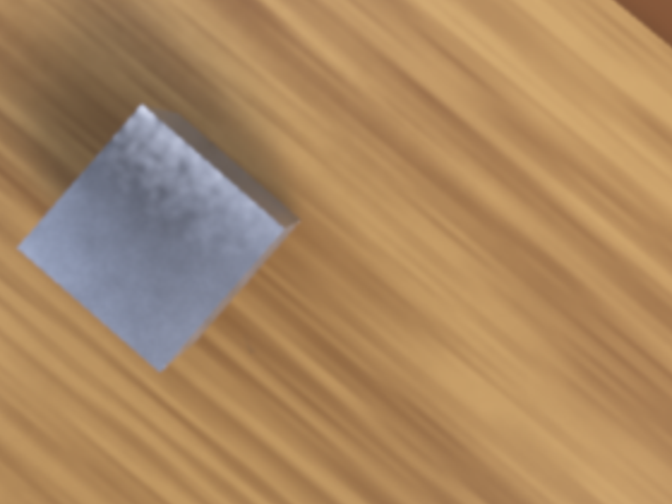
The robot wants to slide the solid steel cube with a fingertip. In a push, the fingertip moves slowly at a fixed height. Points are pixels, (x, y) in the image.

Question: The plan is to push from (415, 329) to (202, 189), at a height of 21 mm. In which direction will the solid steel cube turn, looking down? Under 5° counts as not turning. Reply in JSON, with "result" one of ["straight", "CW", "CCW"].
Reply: {"result": "CCW"}
